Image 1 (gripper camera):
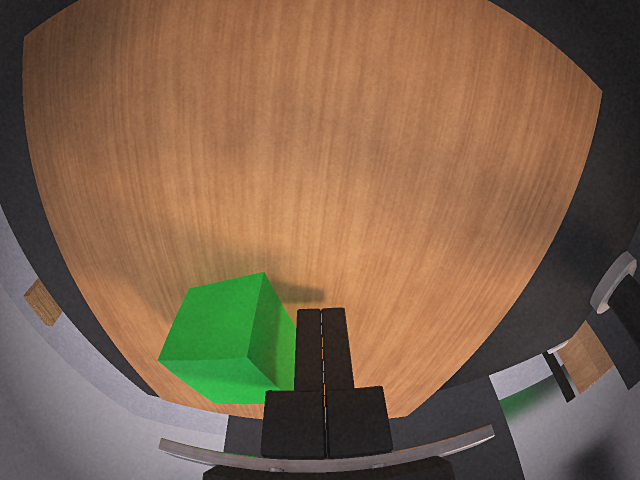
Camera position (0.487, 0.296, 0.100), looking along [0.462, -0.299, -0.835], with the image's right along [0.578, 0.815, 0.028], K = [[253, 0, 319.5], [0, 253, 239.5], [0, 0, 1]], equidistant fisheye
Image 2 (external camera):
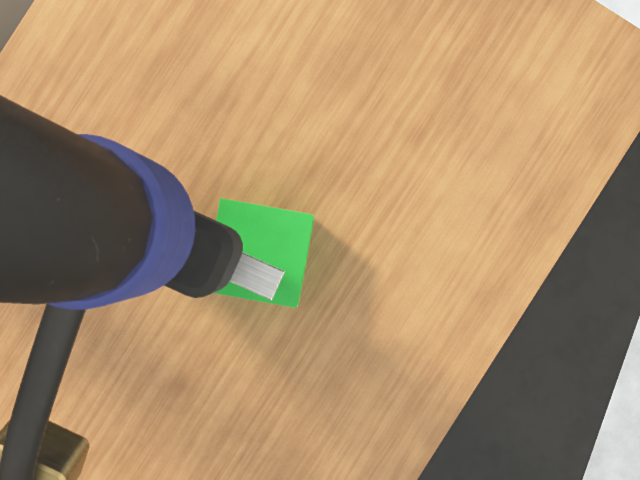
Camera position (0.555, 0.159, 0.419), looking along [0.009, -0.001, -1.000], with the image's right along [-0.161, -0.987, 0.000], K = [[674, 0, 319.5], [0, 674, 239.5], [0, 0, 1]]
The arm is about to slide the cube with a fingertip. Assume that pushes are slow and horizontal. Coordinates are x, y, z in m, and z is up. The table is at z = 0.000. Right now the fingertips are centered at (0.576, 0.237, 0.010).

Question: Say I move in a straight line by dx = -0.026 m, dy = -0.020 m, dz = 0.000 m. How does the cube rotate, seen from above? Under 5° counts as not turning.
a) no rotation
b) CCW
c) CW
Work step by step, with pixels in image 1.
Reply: The push goes from (321, 312) to (261, 302).
In image 1, it goes mostly left.
The center of mass is at (235, 344). Projected to the push's height, it's at (240, 322).
The push's line passes above the center of mass.
Pushing left, above the center of mass, turns it counterclockwise.
Answer: b

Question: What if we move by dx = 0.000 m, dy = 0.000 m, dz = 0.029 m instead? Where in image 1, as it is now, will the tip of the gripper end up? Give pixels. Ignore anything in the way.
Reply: (322, 358)

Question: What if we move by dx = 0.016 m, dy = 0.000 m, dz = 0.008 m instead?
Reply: (337, 336)
